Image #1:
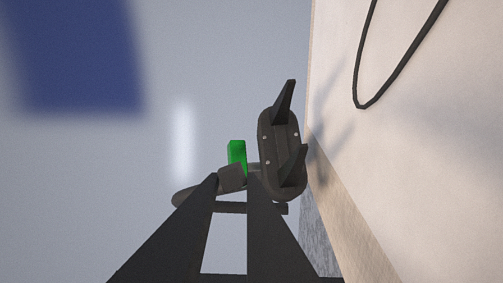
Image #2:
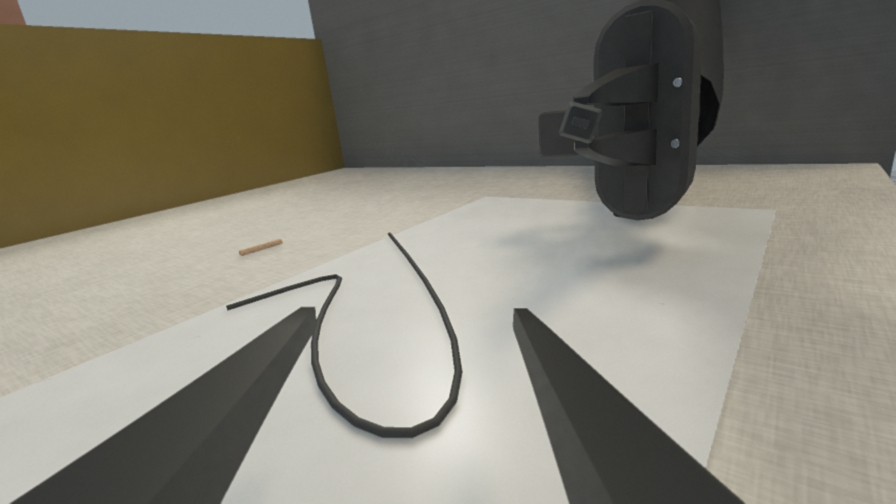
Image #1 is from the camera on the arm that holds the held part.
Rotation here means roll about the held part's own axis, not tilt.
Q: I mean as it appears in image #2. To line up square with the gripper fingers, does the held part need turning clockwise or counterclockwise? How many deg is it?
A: counterclockwise, 21°
